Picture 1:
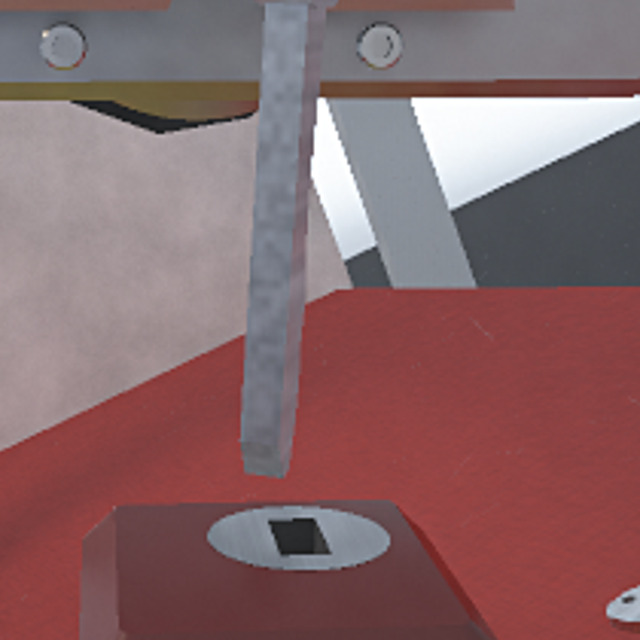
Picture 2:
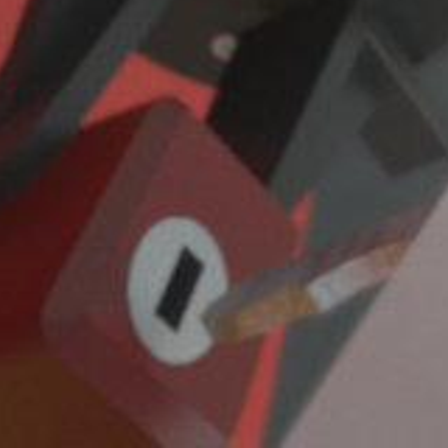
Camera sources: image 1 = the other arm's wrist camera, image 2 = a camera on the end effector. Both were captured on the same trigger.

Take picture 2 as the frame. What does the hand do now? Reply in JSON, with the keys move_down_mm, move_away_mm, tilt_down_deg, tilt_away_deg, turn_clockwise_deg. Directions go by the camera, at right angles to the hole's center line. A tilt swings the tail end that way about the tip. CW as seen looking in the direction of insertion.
{"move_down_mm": -3.6, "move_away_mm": 1.0, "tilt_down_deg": 4, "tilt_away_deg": 0, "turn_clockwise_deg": -20}
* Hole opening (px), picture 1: (298, 536)
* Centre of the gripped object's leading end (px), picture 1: (267, 471)
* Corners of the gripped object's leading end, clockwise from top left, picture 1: (251, 464), (288, 469), (283, 478), (245, 473)
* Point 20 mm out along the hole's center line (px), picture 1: (303, 242)
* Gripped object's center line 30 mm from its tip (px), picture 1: (295, 28)
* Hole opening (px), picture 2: (180, 288)
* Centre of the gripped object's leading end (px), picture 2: (211, 323)
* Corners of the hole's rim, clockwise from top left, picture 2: (183, 243), (205, 265), (176, 335), (152, 313)
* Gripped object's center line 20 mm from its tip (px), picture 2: (402, 246)
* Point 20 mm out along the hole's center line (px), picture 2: (367, 227)
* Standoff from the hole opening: 4 mm
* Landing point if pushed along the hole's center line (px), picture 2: (177, 333)
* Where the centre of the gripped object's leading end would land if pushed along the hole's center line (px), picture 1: (266, 521)
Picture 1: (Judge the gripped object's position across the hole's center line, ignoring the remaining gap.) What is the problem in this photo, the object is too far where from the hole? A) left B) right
A
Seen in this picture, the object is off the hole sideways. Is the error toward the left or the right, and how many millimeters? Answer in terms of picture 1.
Toward the left, 2 mm
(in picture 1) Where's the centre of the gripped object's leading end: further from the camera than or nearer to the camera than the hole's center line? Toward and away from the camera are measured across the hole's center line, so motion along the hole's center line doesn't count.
Further
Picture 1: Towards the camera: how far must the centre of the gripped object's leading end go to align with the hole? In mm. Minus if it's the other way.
3
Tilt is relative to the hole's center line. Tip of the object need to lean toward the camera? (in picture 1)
Yes
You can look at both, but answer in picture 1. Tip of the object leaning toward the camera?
No
